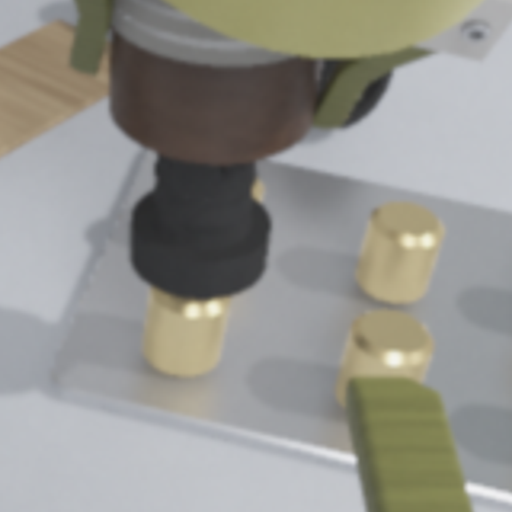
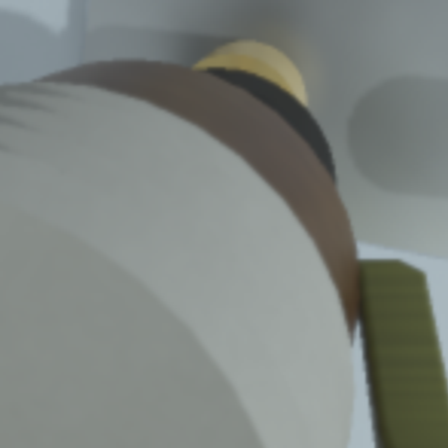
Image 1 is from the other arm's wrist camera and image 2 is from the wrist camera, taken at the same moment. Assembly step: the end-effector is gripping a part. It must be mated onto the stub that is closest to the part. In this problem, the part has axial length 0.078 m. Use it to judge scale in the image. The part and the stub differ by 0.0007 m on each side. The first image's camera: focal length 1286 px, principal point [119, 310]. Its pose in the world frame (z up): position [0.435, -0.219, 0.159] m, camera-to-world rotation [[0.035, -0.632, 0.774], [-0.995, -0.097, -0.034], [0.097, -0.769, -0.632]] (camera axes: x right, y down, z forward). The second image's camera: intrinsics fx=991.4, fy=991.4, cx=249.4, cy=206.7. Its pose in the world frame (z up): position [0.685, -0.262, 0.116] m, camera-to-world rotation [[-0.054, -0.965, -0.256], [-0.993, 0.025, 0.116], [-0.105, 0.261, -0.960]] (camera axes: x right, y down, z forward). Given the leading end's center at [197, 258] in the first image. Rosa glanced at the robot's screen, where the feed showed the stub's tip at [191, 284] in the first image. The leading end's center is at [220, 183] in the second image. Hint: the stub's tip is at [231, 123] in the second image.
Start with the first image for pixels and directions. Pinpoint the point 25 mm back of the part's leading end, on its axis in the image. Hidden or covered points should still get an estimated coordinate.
[206, 158]
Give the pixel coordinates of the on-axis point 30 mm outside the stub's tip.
[210, 171]
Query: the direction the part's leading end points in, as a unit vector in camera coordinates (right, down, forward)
[-0.03, 0.77, 0.63]
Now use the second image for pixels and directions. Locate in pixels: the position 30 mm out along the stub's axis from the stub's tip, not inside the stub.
[197, 173]
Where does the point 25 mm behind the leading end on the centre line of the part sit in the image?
[171, 241]
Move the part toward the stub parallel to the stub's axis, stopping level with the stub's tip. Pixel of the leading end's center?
[231, 163]
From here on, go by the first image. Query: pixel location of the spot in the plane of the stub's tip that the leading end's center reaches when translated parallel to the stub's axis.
[190, 300]
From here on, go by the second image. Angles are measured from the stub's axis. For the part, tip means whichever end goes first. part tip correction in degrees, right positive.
-4
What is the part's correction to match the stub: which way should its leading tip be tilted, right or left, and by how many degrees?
Left, 4 degrees
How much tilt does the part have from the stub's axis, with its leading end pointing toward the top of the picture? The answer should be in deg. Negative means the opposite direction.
0
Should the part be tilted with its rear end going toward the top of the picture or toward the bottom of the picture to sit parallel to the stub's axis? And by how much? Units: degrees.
0 degrees
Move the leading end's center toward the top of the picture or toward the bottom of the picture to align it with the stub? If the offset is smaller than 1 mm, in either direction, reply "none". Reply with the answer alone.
up
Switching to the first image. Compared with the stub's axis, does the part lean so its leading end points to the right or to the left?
right
